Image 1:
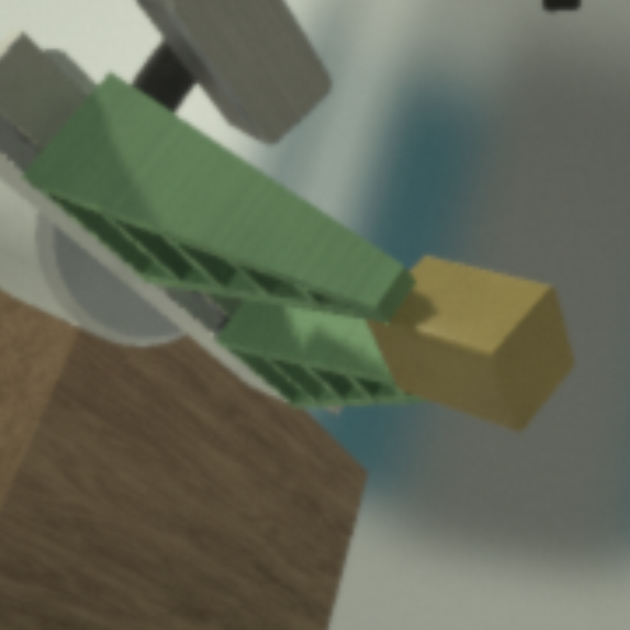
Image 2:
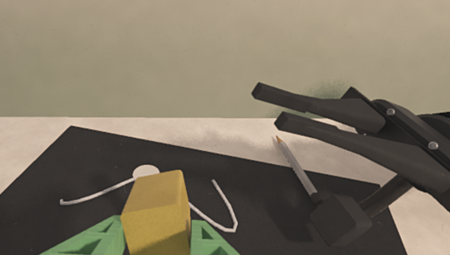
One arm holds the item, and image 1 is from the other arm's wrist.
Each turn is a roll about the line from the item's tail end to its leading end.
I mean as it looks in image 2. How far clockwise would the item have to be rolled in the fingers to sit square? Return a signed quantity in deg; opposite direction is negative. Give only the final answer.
13.9

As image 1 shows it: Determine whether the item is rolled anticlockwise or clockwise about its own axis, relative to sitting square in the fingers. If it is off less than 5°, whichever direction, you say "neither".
clockwise

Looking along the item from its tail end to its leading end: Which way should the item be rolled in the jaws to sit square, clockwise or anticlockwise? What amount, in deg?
13.9° clockwise

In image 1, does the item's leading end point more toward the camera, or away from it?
toward

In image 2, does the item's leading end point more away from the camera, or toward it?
away
